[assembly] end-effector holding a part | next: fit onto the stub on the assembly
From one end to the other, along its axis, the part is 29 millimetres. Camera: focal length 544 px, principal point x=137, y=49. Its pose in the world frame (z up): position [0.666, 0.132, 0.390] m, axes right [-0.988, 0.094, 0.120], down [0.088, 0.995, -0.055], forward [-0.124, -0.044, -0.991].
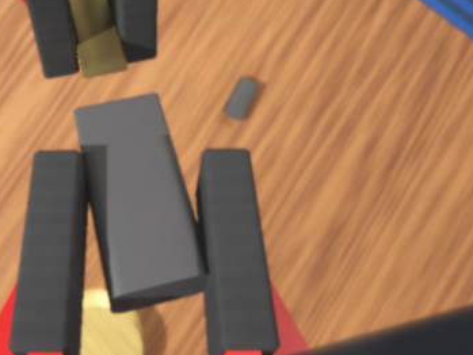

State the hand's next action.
It's lined up and straight, so push it straight on.
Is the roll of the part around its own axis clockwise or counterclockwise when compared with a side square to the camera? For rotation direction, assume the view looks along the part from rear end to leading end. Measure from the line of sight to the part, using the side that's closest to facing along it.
clockwise
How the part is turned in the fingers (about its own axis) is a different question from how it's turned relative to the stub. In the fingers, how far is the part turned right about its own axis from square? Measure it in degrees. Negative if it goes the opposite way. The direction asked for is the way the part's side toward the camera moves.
0
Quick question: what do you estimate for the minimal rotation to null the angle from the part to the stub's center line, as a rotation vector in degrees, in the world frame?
[0, 0, 0]
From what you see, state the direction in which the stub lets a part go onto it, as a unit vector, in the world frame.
[0.08, -0.80, -0.60]
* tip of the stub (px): x=105, y=70
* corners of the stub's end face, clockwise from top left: x=81, y=69, x=127, y=60, x=128, y=70, x=83, y=79
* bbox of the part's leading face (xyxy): [72, 90, 157, 135]
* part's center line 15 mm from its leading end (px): x=137, y=196
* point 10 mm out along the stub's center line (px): x=116, y=117
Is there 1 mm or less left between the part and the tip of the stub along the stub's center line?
no
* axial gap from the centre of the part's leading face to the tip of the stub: 9.3 mm
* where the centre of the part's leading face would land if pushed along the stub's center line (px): x=105, y=70
